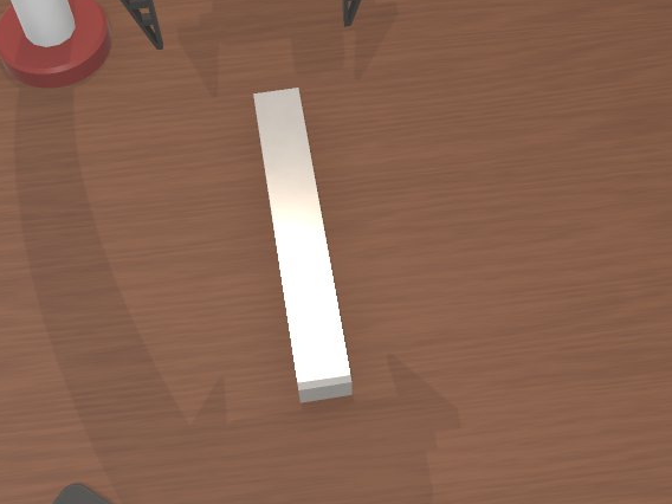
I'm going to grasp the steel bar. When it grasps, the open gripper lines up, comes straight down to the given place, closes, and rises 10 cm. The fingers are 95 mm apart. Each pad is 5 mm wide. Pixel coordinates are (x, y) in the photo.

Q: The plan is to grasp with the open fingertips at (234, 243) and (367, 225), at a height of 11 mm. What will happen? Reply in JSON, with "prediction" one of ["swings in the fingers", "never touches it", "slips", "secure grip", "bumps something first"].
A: {"prediction": "secure grip"}
